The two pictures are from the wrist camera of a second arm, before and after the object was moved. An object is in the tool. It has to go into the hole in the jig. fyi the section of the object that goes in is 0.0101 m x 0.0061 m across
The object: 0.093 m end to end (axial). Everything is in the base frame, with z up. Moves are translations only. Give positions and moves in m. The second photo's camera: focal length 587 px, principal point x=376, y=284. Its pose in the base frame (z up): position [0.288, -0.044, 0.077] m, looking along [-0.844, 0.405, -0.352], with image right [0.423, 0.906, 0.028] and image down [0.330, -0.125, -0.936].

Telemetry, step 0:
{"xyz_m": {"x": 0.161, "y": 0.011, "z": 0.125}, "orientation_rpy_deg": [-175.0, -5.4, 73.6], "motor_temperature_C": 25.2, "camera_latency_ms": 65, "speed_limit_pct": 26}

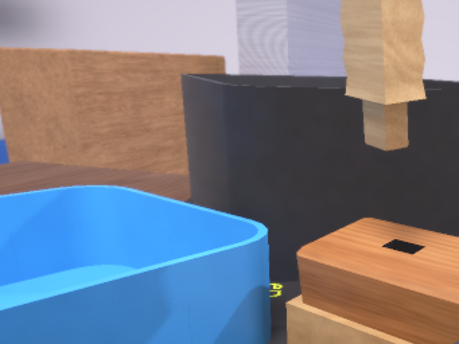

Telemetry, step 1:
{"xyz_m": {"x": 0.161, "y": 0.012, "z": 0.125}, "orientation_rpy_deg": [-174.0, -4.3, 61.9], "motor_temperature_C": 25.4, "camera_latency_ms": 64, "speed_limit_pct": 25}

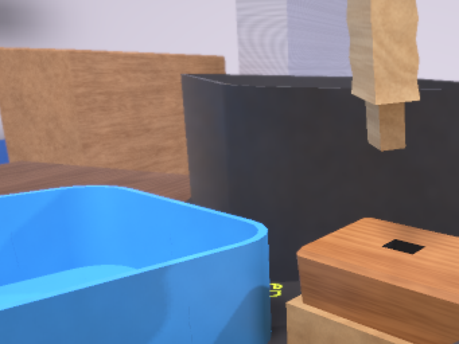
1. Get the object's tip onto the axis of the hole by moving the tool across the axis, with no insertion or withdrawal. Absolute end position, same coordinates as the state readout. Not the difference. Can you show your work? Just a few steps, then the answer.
Now at {"x": 0.161, "y": 0.012, "z": 0.125}
Move by {"x": -0.002, "y": 0.004, "z": 0.001}
x: 0.161 - 0.002 = 0.159
y: 0.012 + 0.004 = 0.016
z: 0.125 + 0.001 = 0.126
=> {"x": 0.159, "y": 0.016, "z": 0.126}

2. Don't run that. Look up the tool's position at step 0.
{"x": 0.161, "y": 0.011, "z": 0.125}
